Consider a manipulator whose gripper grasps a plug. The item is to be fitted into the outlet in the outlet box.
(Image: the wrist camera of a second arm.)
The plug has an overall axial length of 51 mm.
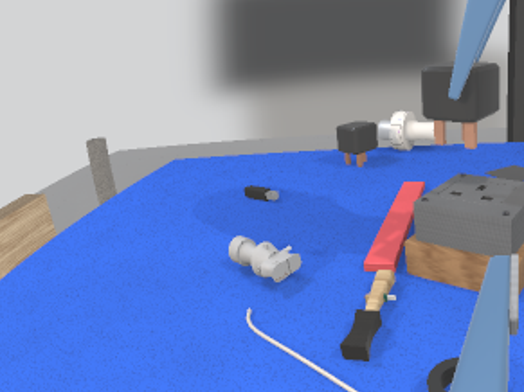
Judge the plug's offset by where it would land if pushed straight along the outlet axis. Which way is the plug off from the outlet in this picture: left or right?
left
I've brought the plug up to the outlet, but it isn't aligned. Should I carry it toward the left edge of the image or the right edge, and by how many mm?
The right edge, 9.5 mm
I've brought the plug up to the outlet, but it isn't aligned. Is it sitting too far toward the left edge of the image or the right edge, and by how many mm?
The left edge, 9.5 mm
